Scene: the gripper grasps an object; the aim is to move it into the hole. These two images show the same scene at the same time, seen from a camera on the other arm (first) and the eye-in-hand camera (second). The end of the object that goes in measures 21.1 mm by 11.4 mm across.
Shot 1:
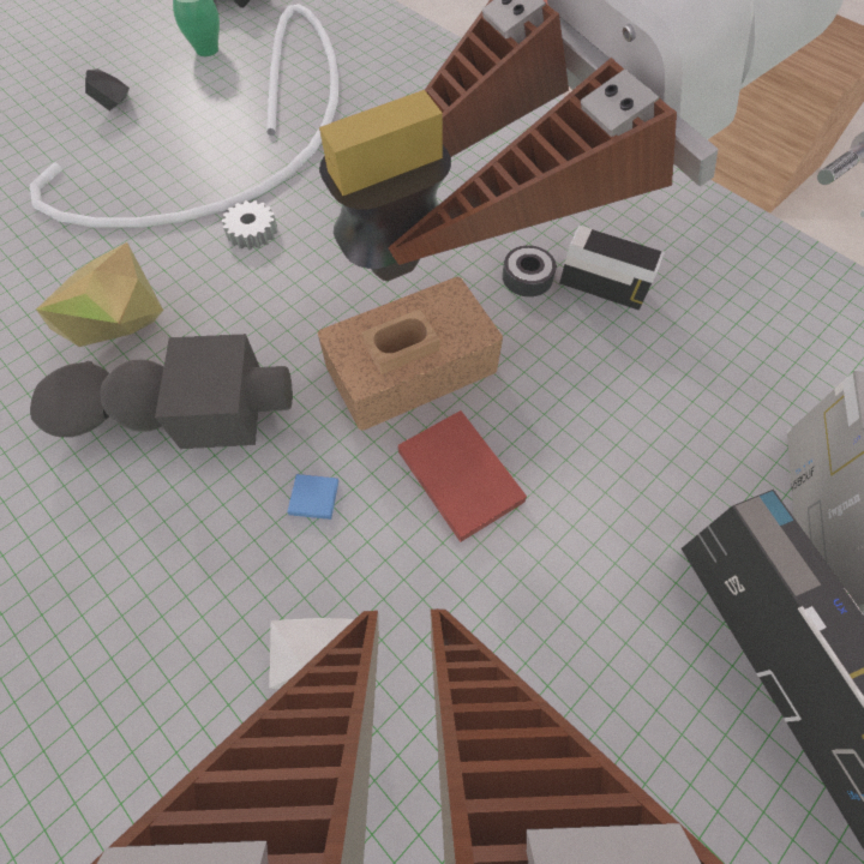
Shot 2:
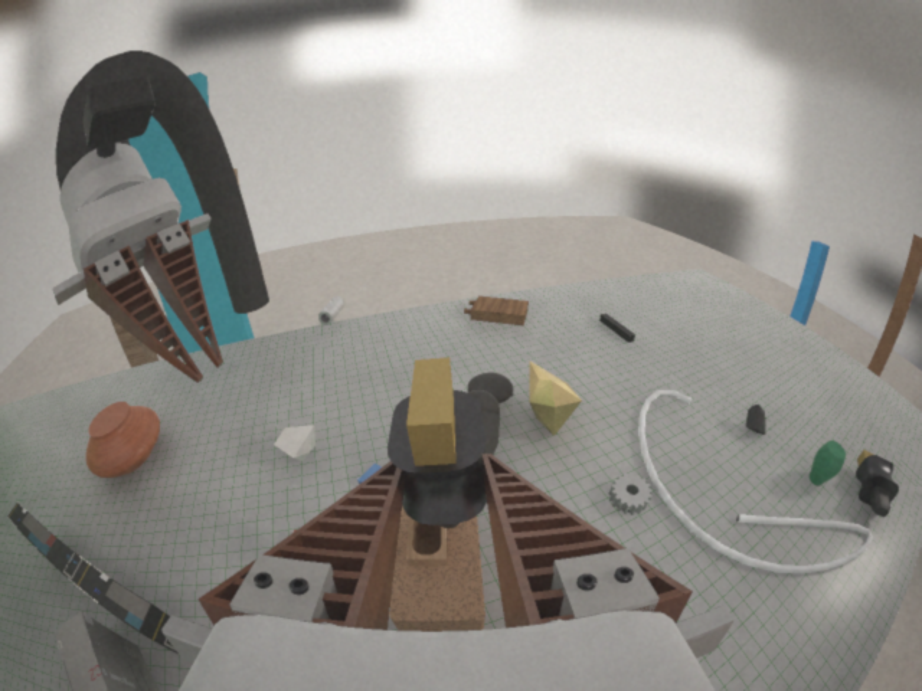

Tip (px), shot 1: [396, 269]
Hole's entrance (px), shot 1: [400, 335]
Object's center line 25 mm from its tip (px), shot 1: [391, 223]
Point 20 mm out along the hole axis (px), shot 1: [398, 305]
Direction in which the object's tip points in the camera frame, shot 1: [0.02, 0.42, 0.91]
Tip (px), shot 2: [449, 513]
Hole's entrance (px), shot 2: [426, 534]
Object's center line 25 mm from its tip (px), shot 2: [443, 476]
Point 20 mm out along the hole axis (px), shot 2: [423, 513]
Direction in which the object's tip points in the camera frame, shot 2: [0.07, 0.87, 0.49]
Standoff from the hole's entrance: 26.8 mm
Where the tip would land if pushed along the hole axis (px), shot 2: [451, 542]
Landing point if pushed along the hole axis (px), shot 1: [398, 312]
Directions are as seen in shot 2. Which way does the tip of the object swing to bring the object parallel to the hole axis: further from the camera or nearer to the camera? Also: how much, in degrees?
Further, 3°
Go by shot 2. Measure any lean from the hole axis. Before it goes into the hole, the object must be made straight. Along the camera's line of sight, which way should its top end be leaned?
Toward the camera
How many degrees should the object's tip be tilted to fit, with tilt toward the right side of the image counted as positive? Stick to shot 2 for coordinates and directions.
-2°
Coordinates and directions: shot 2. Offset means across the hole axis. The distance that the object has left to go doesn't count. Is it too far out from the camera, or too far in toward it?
Too far in toward the camera, 6.4 mm.
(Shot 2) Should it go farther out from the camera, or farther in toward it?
Farther out from the camera, 6.4 mm.
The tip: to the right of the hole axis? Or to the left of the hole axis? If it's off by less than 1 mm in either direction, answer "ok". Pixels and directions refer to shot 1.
ok
